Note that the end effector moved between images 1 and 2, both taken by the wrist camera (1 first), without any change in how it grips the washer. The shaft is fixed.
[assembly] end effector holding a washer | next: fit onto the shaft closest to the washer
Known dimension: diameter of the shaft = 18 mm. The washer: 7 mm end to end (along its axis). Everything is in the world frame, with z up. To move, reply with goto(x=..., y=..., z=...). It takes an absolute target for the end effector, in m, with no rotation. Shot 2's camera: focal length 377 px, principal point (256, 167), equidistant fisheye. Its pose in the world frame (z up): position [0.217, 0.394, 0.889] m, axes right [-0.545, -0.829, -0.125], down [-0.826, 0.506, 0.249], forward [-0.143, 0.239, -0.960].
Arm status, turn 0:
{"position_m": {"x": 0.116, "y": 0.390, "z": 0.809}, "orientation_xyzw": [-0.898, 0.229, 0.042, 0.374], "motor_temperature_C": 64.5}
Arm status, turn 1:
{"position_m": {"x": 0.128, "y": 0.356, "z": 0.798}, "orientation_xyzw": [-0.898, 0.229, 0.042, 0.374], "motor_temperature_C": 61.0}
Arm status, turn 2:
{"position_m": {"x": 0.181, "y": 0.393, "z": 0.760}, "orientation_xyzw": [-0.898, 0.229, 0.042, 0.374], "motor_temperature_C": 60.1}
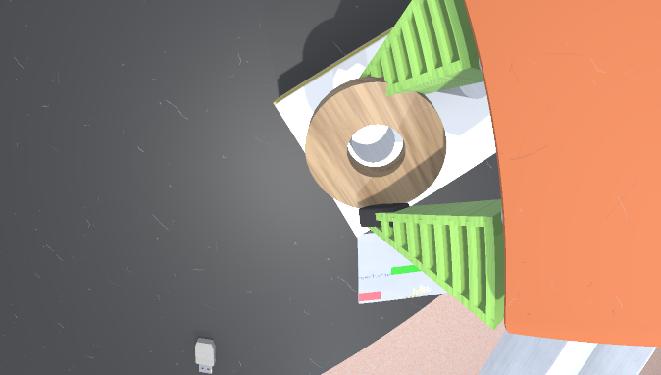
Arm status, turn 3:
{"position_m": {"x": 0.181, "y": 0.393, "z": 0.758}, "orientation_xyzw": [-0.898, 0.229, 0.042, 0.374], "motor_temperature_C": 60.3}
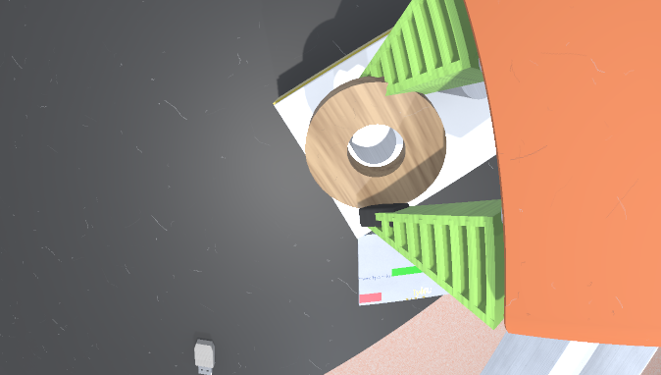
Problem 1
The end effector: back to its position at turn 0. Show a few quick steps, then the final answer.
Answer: Now at {"x": 0.181, "y": 0.393, "z": 0.758}
Move by {"x": -0.065, "y": -0.003, "z": 0.051}
x: 0.181 - 0.065 = 0.116
y: 0.393 - 0.003 = 0.390
z: 0.758 + 0.051 = 0.809
Final answer: goto(x=0.116, y=0.390, z=0.809)
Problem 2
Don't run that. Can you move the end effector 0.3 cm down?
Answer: goto(x=0.181, y=0.393, z=0.755)
